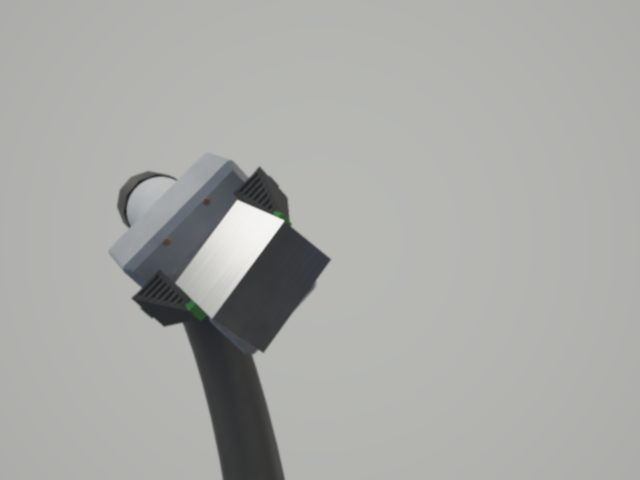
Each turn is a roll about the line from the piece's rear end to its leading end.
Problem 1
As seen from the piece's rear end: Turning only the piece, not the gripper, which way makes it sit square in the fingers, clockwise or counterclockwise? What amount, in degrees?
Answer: 7.5° counterclockwise
